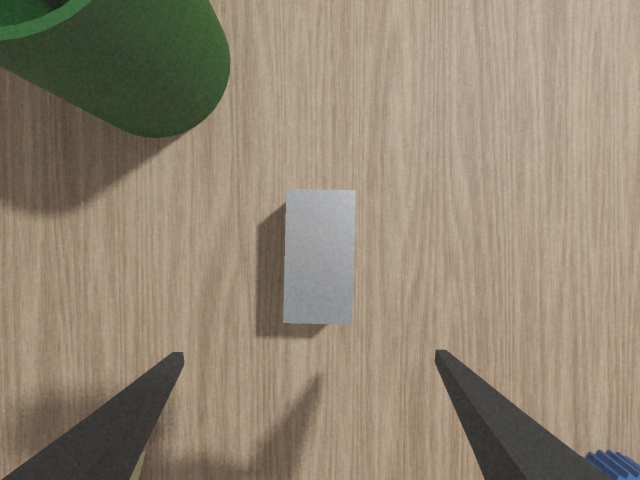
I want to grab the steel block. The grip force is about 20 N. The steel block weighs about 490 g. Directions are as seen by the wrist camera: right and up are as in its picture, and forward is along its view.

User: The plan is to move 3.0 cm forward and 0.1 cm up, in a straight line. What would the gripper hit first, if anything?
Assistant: Nothing

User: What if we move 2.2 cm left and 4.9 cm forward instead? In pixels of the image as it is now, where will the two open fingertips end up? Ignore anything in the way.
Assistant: [176, 323] and [354, 321]
